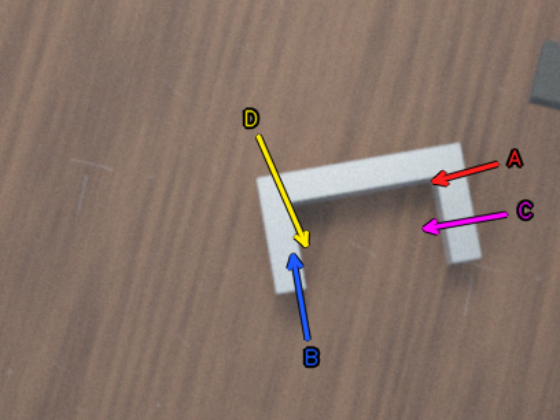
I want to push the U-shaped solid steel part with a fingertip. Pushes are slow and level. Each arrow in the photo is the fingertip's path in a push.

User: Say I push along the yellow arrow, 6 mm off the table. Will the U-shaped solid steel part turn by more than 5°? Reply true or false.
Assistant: true
